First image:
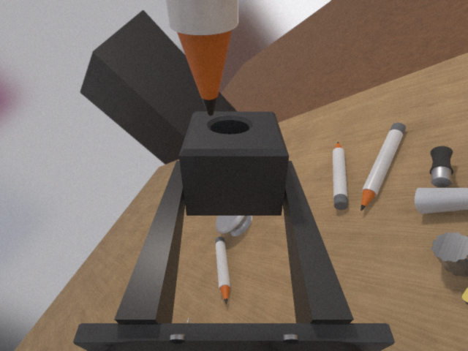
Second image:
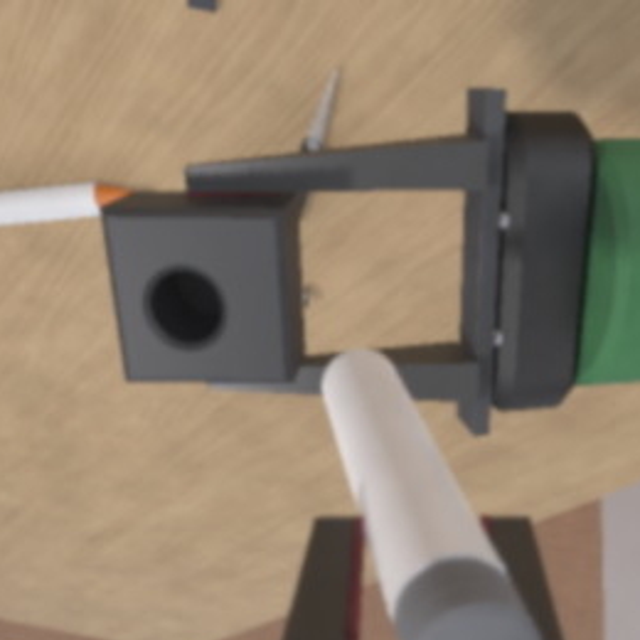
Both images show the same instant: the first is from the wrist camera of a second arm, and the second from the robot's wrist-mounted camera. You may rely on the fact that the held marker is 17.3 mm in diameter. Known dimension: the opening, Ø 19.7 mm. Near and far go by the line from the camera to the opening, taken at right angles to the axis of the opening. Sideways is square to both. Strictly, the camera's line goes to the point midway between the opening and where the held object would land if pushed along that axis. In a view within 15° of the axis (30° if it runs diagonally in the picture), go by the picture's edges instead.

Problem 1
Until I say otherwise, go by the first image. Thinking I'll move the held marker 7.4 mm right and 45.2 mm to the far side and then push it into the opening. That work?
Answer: Not yet. Swing the held marker's back end 10.6 deg to the far side, pivoting on its leading end. Then make that move, and guide it straight in.
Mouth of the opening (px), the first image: (229, 124)
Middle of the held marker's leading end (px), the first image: (210, 114)
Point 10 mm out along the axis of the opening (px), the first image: (229, 105)
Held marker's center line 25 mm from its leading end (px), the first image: (204, 29)
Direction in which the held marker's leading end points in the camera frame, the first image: [0.01, 0.71, 0.70]
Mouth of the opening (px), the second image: (185, 309)
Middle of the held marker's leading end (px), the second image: (346, 354)
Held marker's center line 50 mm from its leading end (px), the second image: (375, 421)
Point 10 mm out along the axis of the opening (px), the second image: (176, 318)
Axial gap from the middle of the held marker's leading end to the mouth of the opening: 23.2 mm
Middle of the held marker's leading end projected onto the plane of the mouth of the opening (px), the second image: (352, 330)
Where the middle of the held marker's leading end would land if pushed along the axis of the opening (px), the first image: (213, 174)
